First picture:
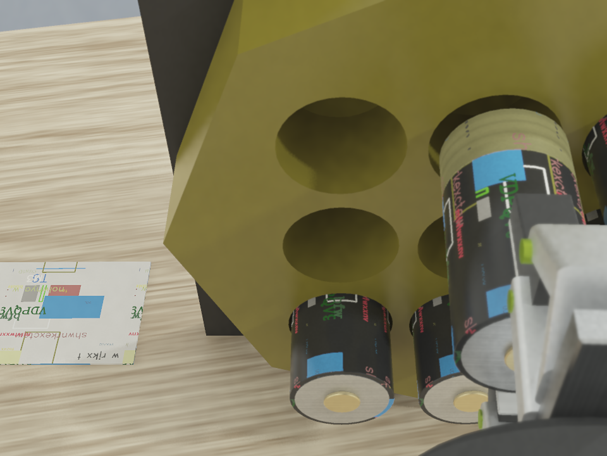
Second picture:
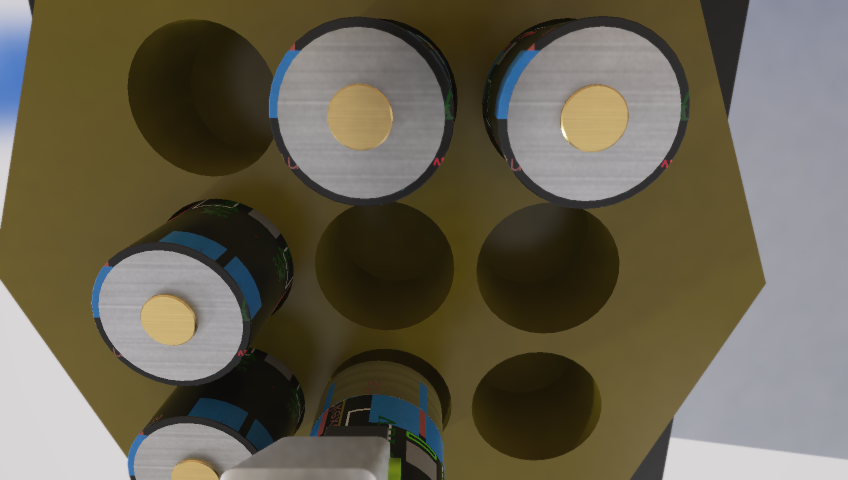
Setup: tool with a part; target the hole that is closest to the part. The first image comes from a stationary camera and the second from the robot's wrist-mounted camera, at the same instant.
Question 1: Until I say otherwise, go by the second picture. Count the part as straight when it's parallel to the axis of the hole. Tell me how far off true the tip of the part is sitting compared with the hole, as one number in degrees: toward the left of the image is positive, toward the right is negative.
2°

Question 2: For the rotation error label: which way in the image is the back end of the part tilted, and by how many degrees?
Right, 2°

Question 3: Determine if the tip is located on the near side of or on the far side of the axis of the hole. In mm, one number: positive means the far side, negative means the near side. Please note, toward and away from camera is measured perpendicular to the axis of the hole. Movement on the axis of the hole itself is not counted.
0.4

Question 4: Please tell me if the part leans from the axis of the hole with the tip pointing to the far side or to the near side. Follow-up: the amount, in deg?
0°

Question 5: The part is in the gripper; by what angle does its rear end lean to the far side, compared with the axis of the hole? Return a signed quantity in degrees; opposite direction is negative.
0

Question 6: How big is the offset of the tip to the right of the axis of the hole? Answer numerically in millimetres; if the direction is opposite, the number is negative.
-1.6

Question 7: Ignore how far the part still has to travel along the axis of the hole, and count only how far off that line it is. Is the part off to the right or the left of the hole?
It's off to the left.

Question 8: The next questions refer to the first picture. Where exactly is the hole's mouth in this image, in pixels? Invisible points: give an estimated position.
[494, 146]

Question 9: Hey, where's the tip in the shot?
[503, 156]

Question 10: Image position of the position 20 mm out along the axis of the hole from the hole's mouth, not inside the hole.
[505, 201]

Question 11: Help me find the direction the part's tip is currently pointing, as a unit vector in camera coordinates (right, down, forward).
[0.05, -0.75, 0.66]

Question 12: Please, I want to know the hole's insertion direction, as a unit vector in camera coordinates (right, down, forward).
[0.01, -0.75, 0.66]

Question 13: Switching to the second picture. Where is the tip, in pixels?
[380, 413]

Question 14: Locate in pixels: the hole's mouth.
[387, 404]

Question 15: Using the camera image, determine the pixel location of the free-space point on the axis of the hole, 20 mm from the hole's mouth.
[379, 455]

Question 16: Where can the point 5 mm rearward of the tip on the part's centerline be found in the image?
[378, 425]

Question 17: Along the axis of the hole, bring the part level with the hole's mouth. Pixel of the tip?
[382, 404]

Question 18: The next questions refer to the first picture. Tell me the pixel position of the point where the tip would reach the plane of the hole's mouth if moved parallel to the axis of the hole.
[501, 146]

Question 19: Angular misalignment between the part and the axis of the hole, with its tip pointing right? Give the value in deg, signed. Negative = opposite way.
2
